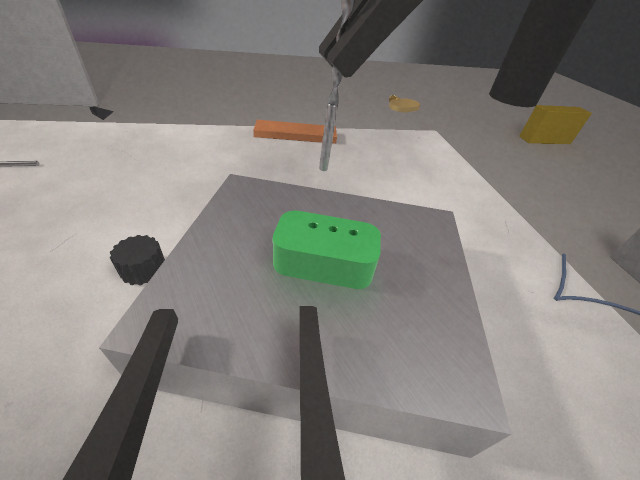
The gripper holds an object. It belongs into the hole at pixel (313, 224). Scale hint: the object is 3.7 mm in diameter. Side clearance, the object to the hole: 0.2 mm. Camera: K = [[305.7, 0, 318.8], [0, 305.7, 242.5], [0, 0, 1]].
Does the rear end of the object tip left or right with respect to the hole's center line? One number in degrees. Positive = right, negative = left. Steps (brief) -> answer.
Lower end at (323, 169)
50 mm back along its center line: (344, 25)
If it were straight, that would be at (339, 20)
The difference has a component of 4.9 px right
At about 3.4 px/mm, that's 4.9 / 3.4 = 1.4 mm
Its rear end leans asin(1.4 / 50) = 2° that way, so its lower end points left
So: 2
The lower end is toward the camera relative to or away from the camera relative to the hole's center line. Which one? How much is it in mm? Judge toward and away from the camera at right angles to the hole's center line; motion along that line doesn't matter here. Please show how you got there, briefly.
Lower end at (323, 169), hole at (313, 224)
Gap along the axis ≈ 25.5 mm
Pushed straight in, it lands at (317, 217)
Its miss has a component of 7.8 px away from the camera
Scale that way ≈ 1.37 px/mm
Offset = 7.8 / 1.37 = 5.7 mm
So: Away, 5.7 mm
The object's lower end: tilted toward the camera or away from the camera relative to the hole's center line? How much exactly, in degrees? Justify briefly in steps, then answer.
If it were straight, the object would be seen about 61° from end-on
It's seen about 55° from end-on
Its rear end leans 61 - 55 = 6° toward the camera, so its lower end points away from the camera
So: Away, 6°
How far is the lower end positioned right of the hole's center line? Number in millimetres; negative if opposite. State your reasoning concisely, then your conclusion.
Lower end at (323, 169), hole at (313, 224)
Gap along the axis ≈ 25.5 mm
Pushed straight in, it lands at (317, 217)
Its miss has a component of 4.0 px right
Scale that way ≈ 2.17 px/mm
Offset = 4.0 / 2.17 = 1.8 mm
So: 1.8
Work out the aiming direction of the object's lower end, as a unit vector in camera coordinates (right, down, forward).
[-0.11, 0.65, 0.75]
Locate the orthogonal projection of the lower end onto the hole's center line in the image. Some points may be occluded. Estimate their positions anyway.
(318, 175)
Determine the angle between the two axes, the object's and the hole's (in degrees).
6°
